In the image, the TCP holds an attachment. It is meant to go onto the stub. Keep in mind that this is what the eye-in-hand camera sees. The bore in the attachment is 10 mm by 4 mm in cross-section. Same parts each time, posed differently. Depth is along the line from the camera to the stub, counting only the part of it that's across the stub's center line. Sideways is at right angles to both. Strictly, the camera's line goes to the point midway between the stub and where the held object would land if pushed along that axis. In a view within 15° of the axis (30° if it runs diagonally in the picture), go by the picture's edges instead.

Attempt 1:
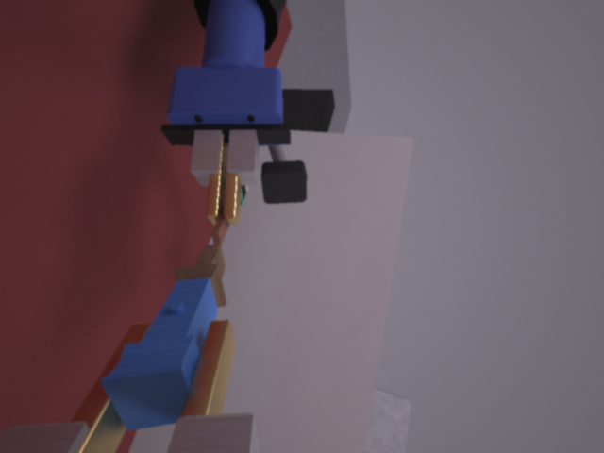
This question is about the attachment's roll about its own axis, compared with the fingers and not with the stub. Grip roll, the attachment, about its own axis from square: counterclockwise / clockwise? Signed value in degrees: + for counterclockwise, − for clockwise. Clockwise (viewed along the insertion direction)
4

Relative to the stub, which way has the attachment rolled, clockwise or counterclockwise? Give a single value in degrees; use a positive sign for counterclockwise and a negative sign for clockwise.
4

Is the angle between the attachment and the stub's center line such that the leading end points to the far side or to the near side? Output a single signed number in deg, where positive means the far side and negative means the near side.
8

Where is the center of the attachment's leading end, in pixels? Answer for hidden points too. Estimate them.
[215, 256]

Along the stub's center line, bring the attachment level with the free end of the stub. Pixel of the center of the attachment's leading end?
[219, 246]

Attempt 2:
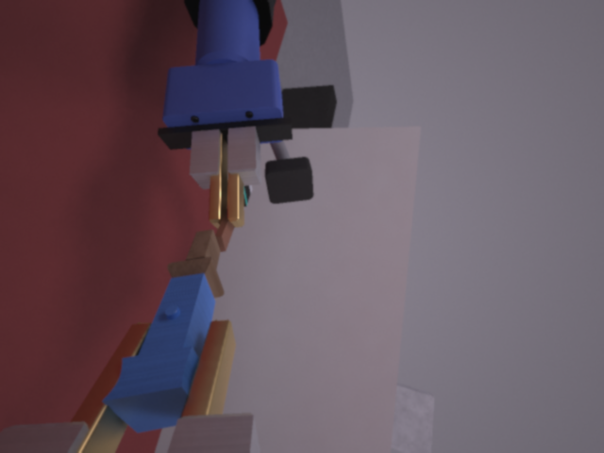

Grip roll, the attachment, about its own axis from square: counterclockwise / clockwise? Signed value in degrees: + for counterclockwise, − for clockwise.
5

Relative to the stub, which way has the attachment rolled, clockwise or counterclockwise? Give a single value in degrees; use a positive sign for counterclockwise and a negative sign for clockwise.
1

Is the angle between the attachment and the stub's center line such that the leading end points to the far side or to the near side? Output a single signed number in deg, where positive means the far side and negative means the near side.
0

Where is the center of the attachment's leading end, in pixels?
[208, 241]

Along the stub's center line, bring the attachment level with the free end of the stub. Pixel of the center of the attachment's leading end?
[209, 240]

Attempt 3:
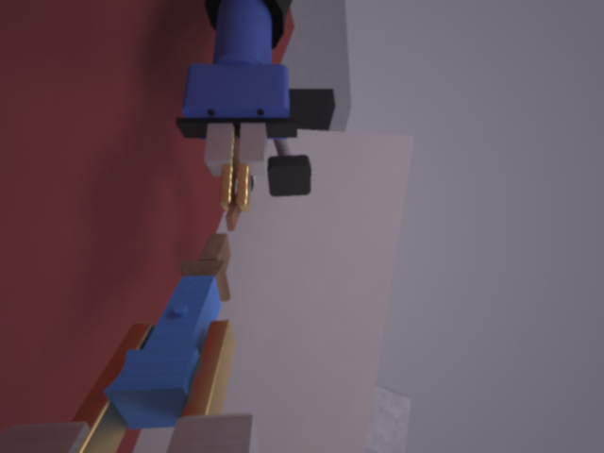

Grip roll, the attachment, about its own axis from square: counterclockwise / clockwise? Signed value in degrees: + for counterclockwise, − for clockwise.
0

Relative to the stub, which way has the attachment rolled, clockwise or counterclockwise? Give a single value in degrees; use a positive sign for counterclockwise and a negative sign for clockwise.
0

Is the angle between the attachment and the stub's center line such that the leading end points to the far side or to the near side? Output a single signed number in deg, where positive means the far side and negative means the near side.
0

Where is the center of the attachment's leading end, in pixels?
[221, 245]

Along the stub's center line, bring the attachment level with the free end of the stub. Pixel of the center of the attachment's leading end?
[229, 223]

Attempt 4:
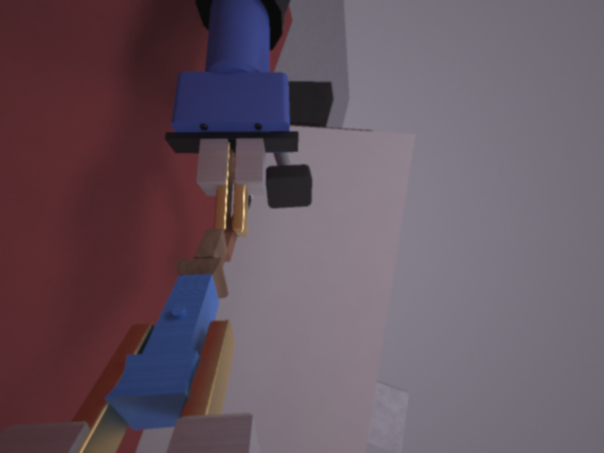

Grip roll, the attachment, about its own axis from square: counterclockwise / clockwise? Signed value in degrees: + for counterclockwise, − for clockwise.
0

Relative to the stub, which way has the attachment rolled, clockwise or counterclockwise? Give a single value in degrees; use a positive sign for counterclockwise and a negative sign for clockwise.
0

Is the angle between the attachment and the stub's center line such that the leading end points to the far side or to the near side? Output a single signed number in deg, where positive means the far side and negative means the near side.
-1

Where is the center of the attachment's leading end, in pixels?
[217, 240]

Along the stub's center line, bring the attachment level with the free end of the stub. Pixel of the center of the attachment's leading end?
[217, 238]

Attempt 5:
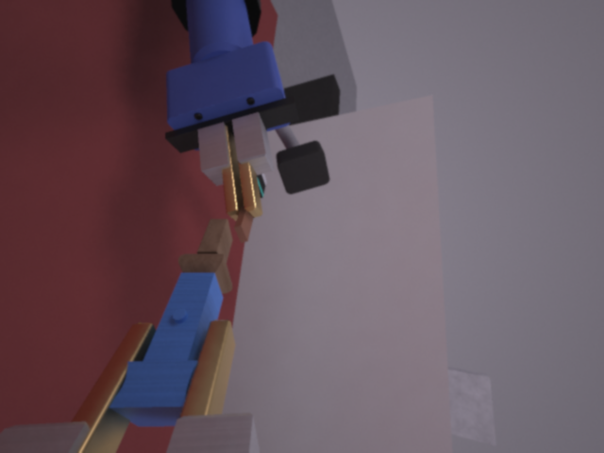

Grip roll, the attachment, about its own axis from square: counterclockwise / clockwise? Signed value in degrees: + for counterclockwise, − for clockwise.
0

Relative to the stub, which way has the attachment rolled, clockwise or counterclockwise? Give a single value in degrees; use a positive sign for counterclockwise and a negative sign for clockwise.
-14

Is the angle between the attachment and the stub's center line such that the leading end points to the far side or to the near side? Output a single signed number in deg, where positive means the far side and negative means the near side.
-11

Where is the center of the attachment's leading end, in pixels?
[221, 229]

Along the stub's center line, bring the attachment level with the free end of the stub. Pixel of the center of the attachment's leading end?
[222, 228]

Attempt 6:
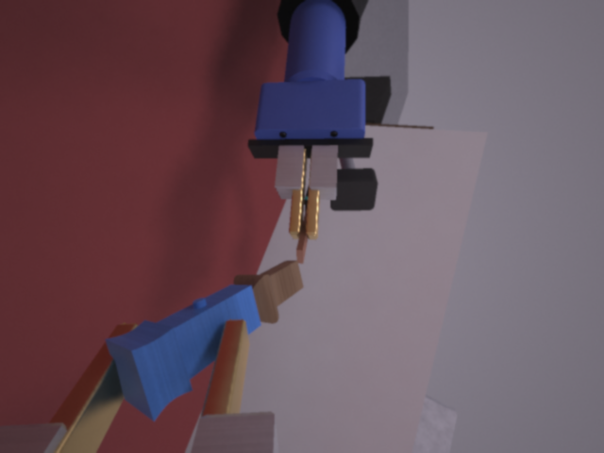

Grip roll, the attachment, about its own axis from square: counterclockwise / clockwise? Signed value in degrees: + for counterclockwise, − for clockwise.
15

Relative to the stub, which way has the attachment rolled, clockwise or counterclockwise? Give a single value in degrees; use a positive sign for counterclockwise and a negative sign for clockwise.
19

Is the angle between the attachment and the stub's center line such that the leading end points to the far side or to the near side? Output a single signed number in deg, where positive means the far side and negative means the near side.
11

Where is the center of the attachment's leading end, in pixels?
[294, 273]

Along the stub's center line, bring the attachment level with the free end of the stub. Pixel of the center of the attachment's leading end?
[299, 251]
